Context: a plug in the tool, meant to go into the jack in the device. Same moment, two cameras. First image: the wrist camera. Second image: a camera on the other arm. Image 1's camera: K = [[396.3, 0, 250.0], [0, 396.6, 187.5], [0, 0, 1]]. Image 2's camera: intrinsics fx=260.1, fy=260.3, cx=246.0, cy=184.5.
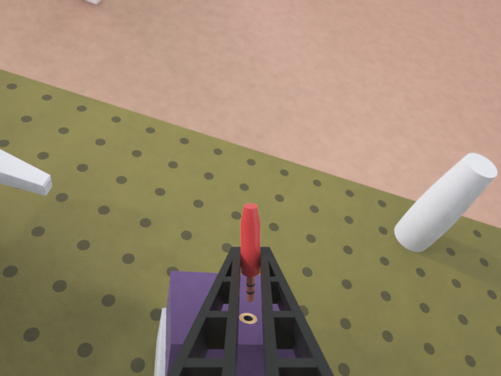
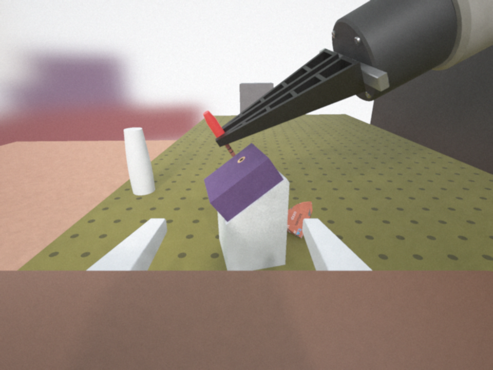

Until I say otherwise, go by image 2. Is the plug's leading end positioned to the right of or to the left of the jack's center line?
Left
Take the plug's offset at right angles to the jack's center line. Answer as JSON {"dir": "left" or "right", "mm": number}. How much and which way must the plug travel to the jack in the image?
{"dir": "right", "mm": 2.9}
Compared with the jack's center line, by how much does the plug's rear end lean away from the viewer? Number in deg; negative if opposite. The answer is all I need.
-9.8
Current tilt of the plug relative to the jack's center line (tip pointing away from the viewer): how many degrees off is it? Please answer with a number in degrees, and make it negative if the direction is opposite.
9.8
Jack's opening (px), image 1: [248, 318]
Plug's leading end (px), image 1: [250, 300]
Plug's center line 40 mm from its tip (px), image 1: [250, 212]
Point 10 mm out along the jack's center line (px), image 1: [251, 297]
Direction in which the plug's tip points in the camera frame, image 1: [0.00, 0.93, 0.36]
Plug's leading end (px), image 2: [233, 155]
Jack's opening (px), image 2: [241, 159]
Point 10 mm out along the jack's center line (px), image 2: [234, 150]
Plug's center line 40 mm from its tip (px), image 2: [207, 115]
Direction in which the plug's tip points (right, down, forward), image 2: [0.45, 0.67, 0.58]
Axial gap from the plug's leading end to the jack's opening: 6.7 mm
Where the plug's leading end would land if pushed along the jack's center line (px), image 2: [238, 161]
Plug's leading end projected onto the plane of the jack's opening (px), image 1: [248, 314]
